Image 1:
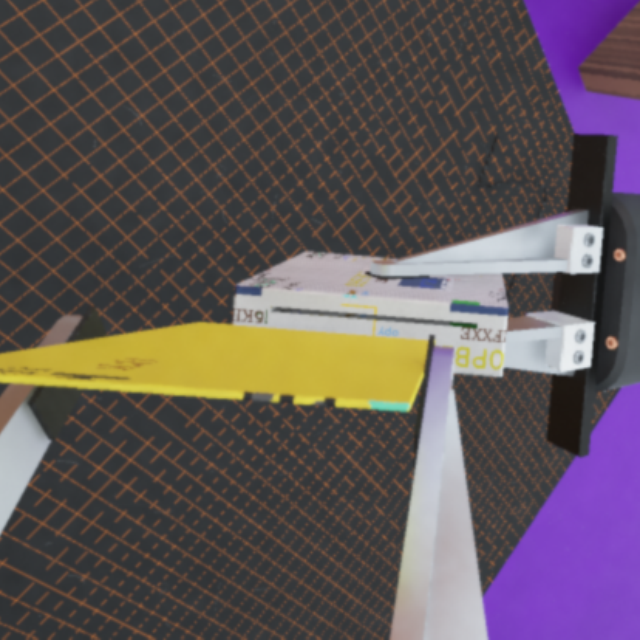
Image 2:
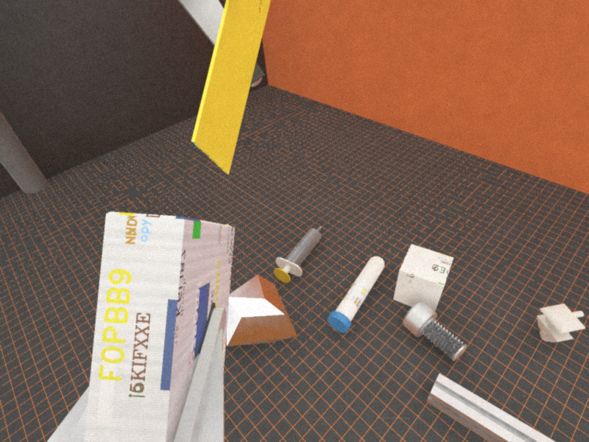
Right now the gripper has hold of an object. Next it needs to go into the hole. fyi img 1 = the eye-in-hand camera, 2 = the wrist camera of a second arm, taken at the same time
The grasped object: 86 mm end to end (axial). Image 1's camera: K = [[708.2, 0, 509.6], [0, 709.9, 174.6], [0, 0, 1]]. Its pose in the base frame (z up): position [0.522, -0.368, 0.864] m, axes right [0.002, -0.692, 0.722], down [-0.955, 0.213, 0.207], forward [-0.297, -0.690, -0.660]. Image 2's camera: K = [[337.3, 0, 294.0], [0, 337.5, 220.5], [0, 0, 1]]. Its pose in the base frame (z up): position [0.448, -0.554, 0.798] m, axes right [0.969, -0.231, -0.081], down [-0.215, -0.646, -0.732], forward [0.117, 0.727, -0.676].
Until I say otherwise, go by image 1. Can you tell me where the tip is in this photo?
(319, 333)
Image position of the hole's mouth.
(374, 317)
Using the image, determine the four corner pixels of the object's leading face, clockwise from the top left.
(206, 322), (430, 340), (429, 343), (205, 326)
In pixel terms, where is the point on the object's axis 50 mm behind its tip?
(257, 356)
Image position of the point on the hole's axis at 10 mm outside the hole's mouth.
(368, 325)
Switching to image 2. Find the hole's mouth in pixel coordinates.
(201, 221)
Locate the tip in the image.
(214, 161)
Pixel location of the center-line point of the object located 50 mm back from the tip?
(245, 33)
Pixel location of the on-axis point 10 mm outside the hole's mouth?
(203, 192)
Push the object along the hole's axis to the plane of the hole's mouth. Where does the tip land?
(209, 223)
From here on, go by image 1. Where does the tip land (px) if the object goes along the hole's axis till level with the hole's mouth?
(339, 313)
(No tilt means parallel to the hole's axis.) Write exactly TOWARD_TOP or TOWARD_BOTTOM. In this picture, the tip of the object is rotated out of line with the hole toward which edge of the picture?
TOWARD_BOTTOM
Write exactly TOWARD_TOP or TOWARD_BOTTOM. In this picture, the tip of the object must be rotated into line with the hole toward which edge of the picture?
TOWARD_TOP
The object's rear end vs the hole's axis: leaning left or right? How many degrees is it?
Right, 1.6°
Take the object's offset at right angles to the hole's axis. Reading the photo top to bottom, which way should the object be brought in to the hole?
Toward the bottom
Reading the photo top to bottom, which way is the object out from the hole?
Toward the top
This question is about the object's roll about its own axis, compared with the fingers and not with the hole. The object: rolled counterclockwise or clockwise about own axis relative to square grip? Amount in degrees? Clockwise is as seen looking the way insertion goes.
Counterclockwise, 0.2°
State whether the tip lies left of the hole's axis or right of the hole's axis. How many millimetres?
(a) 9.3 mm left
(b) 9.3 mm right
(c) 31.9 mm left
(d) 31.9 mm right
a
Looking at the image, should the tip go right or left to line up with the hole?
Right
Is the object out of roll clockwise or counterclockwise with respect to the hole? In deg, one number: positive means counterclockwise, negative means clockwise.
0.0
